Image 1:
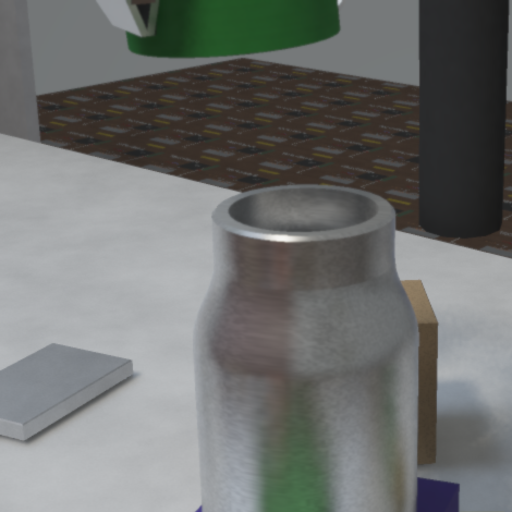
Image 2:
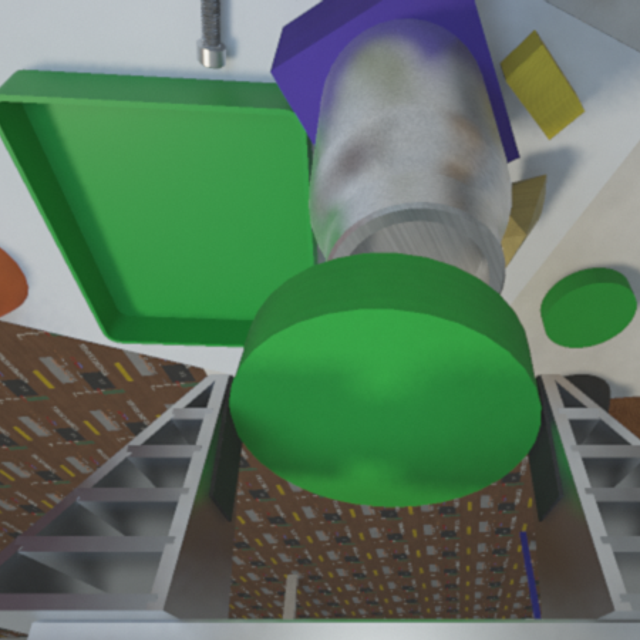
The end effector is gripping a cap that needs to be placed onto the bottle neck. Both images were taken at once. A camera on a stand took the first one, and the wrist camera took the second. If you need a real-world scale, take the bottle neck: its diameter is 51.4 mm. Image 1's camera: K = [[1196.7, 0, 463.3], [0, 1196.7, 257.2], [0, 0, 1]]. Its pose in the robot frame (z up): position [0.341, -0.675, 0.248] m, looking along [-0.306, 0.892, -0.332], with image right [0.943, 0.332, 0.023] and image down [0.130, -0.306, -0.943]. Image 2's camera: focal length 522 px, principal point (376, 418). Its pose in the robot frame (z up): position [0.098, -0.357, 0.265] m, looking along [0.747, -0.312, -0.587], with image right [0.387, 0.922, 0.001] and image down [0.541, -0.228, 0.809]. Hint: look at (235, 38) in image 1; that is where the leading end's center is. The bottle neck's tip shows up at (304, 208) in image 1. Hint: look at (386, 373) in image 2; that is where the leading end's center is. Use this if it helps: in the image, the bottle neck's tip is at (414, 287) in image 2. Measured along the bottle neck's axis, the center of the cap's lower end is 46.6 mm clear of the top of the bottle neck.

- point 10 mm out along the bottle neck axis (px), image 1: (303, 174)
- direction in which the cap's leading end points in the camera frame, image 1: [0.06, 0.94, 0.33]
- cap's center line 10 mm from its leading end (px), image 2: (384, 410)
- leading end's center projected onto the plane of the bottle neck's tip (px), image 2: (384, 236)
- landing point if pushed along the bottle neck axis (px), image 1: (242, 202)
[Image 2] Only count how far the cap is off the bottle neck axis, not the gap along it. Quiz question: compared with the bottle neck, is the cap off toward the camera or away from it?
Toward it
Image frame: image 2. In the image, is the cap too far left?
Yes
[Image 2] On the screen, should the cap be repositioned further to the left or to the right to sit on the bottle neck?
It should be repositioned further to the right.
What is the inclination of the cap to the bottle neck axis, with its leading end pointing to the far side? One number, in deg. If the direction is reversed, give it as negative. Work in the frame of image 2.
3.6
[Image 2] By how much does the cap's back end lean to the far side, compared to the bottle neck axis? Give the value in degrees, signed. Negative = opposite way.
-3.6
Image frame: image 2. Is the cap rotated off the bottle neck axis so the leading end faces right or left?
right
